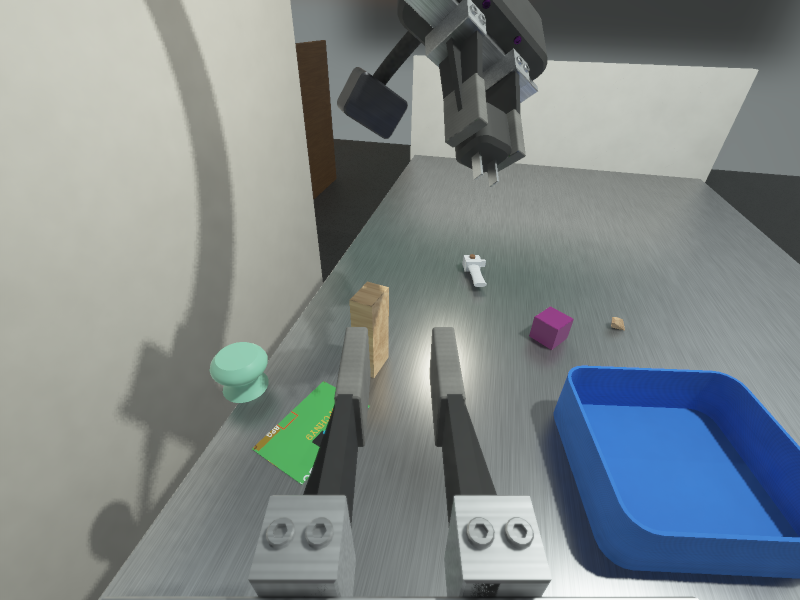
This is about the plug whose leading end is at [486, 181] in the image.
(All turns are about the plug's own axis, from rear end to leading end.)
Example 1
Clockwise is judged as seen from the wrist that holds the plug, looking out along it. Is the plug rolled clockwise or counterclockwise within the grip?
clockwise
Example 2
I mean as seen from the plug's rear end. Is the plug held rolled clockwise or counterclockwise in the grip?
clockwise
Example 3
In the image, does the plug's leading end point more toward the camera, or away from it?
toward
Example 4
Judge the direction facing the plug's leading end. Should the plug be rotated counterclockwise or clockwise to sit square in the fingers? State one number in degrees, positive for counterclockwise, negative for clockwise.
-9
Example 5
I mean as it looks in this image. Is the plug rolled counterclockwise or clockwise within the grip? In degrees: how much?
9° counterclockwise
